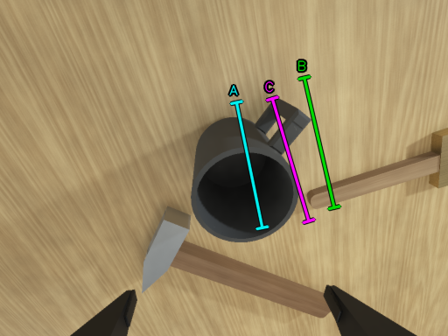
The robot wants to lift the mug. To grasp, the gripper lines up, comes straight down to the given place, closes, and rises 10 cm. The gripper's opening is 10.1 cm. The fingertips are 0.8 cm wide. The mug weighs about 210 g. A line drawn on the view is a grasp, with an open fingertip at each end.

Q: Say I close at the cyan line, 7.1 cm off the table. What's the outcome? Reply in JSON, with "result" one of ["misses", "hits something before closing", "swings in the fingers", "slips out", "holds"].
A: {"result": "holds"}
